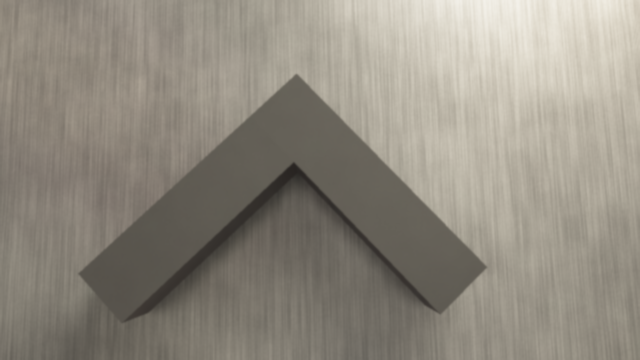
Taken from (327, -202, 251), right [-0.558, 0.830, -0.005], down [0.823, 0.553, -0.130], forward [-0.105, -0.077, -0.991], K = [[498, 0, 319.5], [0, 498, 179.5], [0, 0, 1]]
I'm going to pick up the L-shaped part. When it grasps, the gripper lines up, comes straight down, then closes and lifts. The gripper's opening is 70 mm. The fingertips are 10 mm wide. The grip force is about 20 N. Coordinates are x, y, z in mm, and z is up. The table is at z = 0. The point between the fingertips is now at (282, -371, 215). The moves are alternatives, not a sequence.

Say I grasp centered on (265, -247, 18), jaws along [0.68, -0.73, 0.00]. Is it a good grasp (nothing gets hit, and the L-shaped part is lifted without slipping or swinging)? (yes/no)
no

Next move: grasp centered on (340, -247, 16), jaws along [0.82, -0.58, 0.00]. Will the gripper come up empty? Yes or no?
Yes

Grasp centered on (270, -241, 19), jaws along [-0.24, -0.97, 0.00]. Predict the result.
A finger hits the L-shaped part on the way in.

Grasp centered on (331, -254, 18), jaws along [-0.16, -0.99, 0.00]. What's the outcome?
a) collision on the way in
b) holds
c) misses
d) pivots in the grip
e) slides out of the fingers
b

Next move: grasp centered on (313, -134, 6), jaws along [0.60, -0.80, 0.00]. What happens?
A finger catches its edge, and pushes it aside.

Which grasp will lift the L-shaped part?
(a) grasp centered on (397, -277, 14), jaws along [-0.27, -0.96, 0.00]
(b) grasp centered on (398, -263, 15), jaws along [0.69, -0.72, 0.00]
(a)
